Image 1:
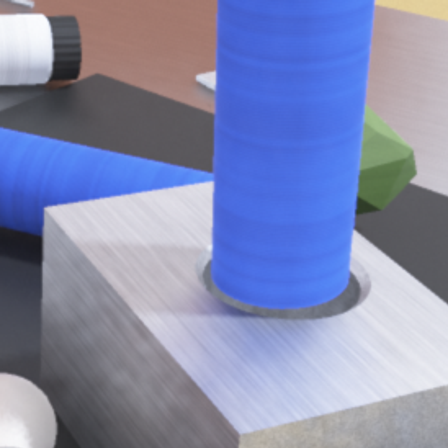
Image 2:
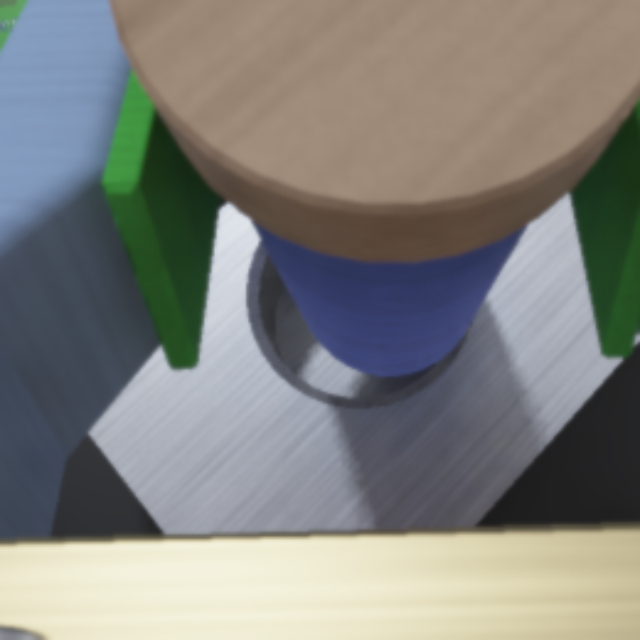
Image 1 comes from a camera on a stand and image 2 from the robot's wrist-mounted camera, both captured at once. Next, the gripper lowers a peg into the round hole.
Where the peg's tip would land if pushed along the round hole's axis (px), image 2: (388, 286)
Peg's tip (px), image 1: (279, 273)
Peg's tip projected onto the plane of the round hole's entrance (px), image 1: (278, 283)
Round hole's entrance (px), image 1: (282, 273)
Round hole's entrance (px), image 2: (361, 286)
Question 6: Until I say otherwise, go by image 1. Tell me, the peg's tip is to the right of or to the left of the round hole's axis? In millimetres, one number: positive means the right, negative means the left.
-0.7
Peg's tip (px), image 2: (388, 282)
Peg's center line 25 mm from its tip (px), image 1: (285, 174)
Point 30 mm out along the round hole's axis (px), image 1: (300, 155)
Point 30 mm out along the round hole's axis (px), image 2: (352, 236)
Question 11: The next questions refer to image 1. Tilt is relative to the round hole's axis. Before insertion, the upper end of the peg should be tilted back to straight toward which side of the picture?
Right
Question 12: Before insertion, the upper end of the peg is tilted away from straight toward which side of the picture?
Left
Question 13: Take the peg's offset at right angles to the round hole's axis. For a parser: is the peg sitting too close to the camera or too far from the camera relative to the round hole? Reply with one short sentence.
It is too close to the camera.
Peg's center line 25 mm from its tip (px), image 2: (388, 253)
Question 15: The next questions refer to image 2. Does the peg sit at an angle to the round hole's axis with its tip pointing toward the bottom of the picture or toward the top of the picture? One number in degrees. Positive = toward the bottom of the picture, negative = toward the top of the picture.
-4
